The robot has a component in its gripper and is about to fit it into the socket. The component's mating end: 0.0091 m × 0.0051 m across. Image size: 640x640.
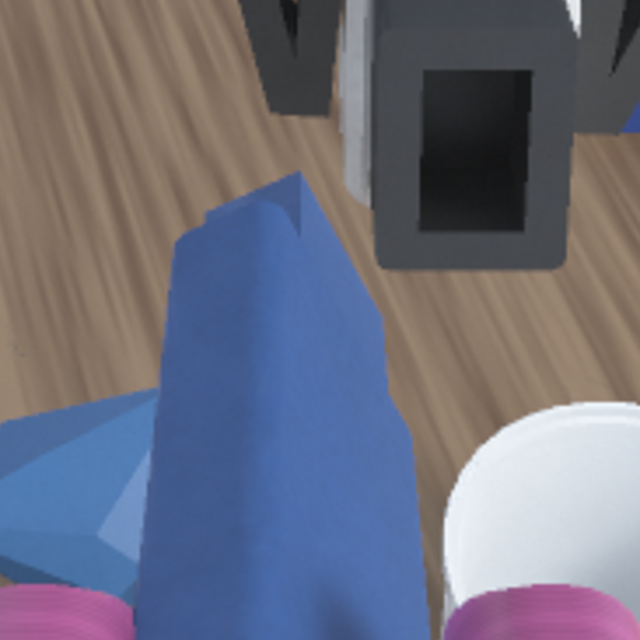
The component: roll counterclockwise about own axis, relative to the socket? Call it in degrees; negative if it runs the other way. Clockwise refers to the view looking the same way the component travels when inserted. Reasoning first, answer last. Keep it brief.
Across its leading end, its midline runs from (250, 280) to (339, 241)
Matched to the socket, that would run from (245, 261) to (344, 261)
So it's rolled about 27° counterclockwise
Answer: 27
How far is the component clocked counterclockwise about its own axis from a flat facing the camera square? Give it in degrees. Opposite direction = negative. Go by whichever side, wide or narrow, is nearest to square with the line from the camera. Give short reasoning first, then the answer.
Across its leading end, its midline runs from (250, 280) to (339, 241)
Square to the camera, that would run from (245, 261) to (344, 261)
So it's rolled about 26° counterclockwise
Answer: 26
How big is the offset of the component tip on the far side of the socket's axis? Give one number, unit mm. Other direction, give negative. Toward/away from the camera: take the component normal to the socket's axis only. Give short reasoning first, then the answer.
Leading end at (294, 261), socket at (474, 152)
Gap along the axis ≈ 12.2 mm
Pushed straight in, it lands at (294, 148)
Its miss has a component of 19.6 px toward the camera
Scale that way ≈ 16.47 px/mm
Offset = 19.6 / 16.47 = 1.2 mm
Answer: -1.2
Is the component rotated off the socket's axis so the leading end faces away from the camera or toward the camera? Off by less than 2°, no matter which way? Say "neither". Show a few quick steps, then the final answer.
Leading end at (294, 261)
20 mm back along its center line: (295, 513)
If it were straight, that would be at (295, 513)
The difference has a component of 0.0 px away from the camera
At about 20.84 px/mm, that's 0.0 / 20.84 = 0.0 mm
Its rear end leans asin(0.0 / 20) = 0° that way
Answer: neither
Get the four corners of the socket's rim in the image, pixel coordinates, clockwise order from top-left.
(422, 69), (532, 69), (524, 232), (418, 232)
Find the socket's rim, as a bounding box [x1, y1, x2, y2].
[418, 69, 532, 232]
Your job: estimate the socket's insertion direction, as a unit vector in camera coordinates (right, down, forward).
[0.00, -0.39, 0.92]
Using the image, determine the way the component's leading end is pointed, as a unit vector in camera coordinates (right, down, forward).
[0.00, -0.39, 0.92]
